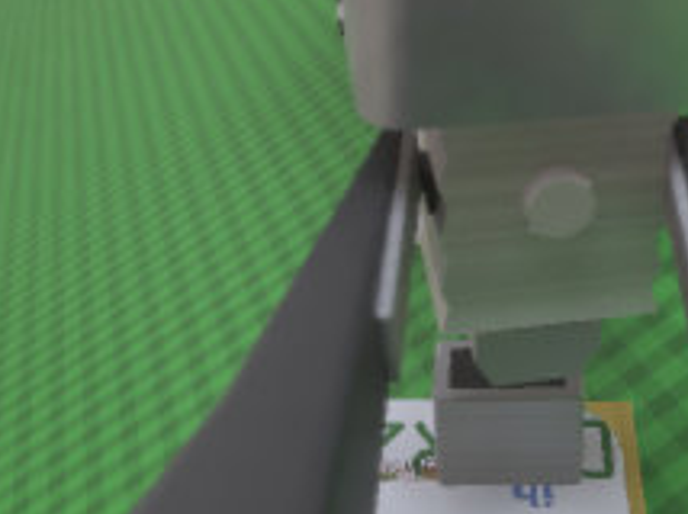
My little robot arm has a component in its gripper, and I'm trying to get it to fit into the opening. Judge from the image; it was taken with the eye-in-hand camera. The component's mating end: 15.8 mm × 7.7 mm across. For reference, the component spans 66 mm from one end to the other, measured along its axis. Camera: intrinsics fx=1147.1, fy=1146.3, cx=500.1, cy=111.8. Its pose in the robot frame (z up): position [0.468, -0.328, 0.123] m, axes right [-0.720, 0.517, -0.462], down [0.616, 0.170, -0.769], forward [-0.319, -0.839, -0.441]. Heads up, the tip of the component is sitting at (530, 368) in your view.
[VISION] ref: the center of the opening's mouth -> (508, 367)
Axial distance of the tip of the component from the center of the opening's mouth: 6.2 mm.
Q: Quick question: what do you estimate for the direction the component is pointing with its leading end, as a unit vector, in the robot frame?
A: [0.39, -0.27, -0.88]

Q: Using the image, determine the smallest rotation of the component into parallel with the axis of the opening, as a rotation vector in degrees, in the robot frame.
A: [1, 2, 0]

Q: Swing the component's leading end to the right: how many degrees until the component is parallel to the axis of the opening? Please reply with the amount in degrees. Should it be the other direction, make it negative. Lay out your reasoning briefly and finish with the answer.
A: Leading end at (530, 368)
30 mm back along its center line: (537, 171)
If it were straight, that would be at (528, 172)
The difference has a component of 9.0 px to the right
At about 8.62 px/mm, that's 9.0 / 8.62 = 1.0 mm
Its tail end leans asin(1.0 / 30) = 2° that way, so its leading end points to the left
So: +2

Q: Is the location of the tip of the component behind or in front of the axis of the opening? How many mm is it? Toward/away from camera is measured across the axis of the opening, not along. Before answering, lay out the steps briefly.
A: Leading end at (530, 368), opening at (508, 367)
Gap along the axis ≈ 6.2 mm
Pushed straight in, it lands at (530, 403)
Its miss has a component of 36.9 px toward the viewer
Scale that way ≈ 5.24 px/mm
Offset = 36.9 / 5.24 = 7.0 mm
So: In front, 7.0 mm

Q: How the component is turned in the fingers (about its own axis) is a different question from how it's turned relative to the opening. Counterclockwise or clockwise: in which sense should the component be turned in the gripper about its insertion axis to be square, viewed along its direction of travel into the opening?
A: Clockwise

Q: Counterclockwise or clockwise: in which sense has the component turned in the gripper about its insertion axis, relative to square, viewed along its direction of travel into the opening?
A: Counterclockwise

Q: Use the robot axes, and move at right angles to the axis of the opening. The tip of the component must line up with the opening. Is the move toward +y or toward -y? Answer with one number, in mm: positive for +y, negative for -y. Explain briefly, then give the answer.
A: Move to the right ≈ -2.9 mm, along [-0.73, 0.52, -0.44]
Move away from the viewer ≈ 7.0 mm, along [-0.59, -0.81, 0.00]
y: -2.9 × 0.52 + 7.0 × -0.81 = -7.2 mm
So: -7.2

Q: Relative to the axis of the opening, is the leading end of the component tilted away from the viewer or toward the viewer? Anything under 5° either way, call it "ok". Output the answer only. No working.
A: ok

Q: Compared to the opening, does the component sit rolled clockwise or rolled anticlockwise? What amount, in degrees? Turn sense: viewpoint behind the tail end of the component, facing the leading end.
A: Anticlockwise, 11°

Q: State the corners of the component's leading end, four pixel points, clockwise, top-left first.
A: (486, 359), (564, 350), (574, 376), (494, 386)

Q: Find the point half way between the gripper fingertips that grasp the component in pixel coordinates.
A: (537, 147)

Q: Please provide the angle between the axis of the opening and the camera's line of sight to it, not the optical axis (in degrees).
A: 48°

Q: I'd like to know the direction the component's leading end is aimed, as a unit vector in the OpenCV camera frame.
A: [-0.01, 0.87, 0.49]

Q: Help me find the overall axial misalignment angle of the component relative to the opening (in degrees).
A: 2°
